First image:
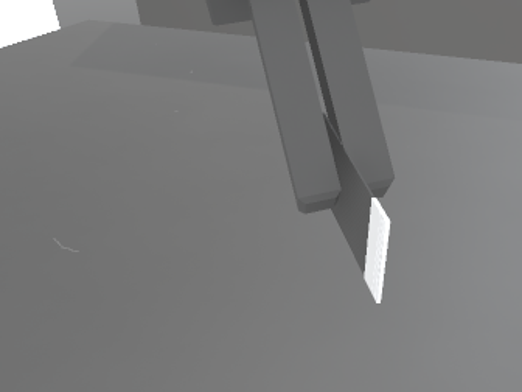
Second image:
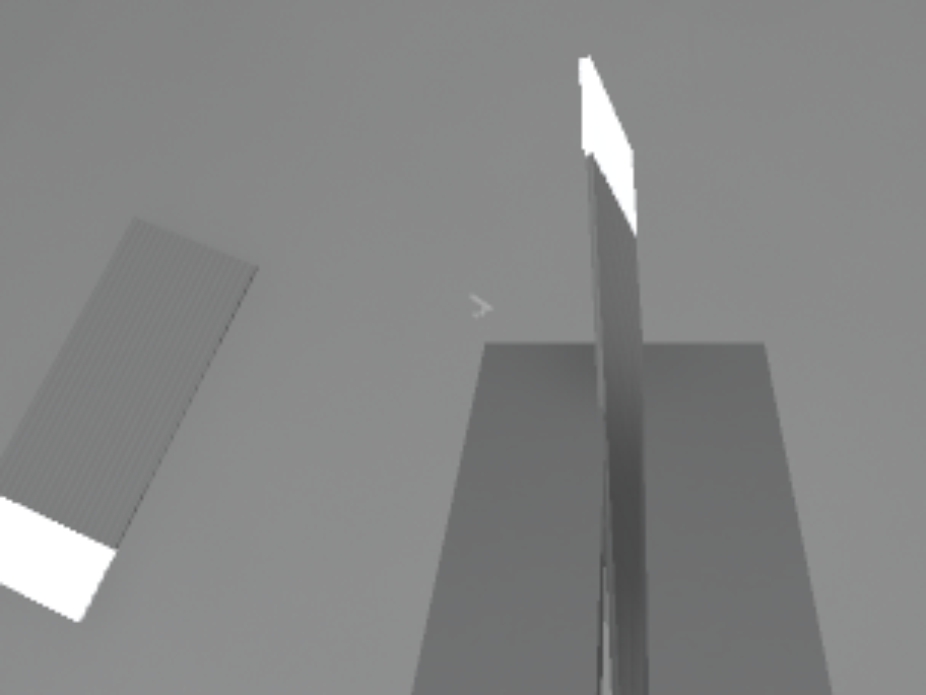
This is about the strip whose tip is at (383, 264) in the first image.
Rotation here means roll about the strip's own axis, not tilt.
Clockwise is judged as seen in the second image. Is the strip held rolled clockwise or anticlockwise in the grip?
anticlockwise

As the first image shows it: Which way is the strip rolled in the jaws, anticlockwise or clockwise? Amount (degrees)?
10 degrees clockwise
